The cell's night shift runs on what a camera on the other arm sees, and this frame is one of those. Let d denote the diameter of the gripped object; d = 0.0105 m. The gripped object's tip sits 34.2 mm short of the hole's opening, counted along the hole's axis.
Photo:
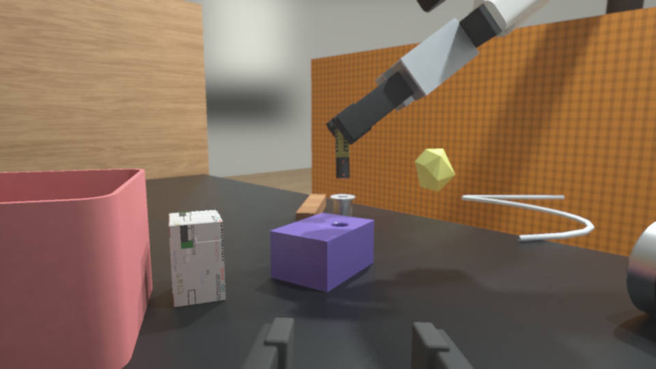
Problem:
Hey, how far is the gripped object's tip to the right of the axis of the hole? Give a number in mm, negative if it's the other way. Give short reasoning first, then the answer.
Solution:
Tip at [343, 178], hole at [339, 224]
Gap along the axis ≈ 34.2 mm
Pushed straight in, it lands at [342, 222]
Its miss has a component of 3.2 px to the right
Scale that way ≈ 1.33 px/mm
Offset = 3.2 / 1.33 = 2.4 mm
So: 2.4
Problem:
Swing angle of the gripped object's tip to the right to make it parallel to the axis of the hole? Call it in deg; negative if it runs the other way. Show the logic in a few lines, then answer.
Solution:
Tip at [343, 178]
30 mm back along its center line: [342, 138]
If it were straight, that would be at [343, 138]
The difference has a component of 1.3 px to the left
At about 1.35 px/mm, that's 1.3 / 1.35 = 1.0 mm
Its top leans asin(1.0 / 30) = 2° that way, so its tip points to the right
So: -2
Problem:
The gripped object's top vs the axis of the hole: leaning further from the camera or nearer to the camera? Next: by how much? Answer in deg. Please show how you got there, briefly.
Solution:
If it were straight, the gripped object would be seen about 82° from end-on
It's seen about 93° from end-on
Its top leans 93 - 82 = 11° further from the camera, so its tip points nearer to the camera
So: 11° further
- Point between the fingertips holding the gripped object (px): [338, 133]
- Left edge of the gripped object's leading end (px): [336, 178]
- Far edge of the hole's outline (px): [339, 222]
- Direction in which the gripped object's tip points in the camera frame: [0.02, 1.00, -0.05]
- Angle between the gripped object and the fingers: 53°
